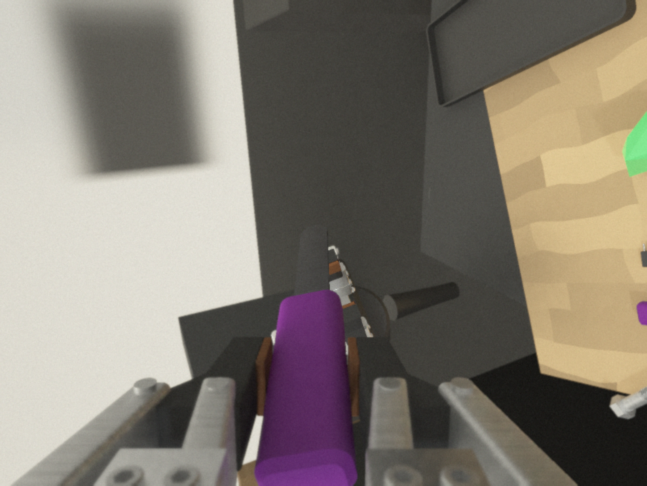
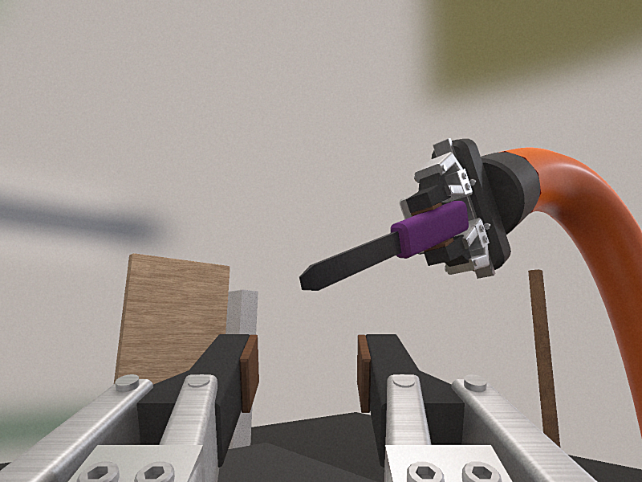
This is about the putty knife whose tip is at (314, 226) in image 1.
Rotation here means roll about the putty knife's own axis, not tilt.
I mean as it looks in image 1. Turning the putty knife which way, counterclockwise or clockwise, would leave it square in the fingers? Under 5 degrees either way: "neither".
clockwise
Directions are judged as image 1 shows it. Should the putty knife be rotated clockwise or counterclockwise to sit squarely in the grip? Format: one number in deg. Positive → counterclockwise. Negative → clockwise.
-12
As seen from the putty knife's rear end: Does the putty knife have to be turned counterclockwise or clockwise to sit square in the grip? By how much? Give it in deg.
clockwise, 12 degrees
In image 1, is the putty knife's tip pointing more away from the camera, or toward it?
away
